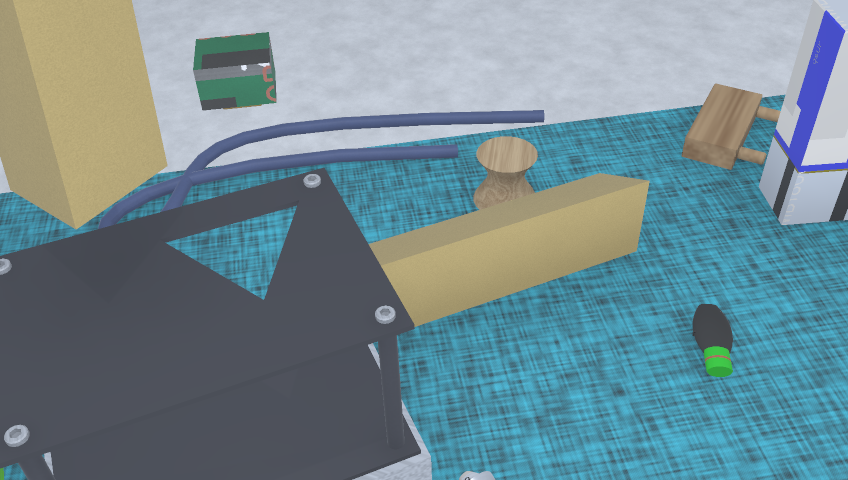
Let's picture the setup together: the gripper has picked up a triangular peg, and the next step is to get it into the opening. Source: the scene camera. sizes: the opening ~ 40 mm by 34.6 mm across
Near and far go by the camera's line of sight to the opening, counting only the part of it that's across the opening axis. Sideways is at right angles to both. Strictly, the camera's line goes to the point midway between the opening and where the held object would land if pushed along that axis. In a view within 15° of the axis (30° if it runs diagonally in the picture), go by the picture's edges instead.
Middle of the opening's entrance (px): (241, 244)
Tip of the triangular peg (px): (86, 193)
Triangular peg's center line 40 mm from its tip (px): (43, 33)
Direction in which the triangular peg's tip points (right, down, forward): [0.07, 0.90, 0.43]
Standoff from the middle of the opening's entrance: 23.4 mm
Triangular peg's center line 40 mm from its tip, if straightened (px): (33, 51)
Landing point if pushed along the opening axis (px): (111, 261)
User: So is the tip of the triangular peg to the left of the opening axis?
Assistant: Yes
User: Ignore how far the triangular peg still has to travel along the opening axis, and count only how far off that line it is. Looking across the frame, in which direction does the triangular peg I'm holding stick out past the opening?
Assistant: To the left.
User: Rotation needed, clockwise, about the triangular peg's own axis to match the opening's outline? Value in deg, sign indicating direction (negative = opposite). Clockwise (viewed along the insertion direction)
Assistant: -8
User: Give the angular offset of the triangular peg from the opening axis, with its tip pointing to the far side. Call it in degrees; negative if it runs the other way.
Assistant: -16
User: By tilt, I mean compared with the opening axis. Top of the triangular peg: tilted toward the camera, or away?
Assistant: Away
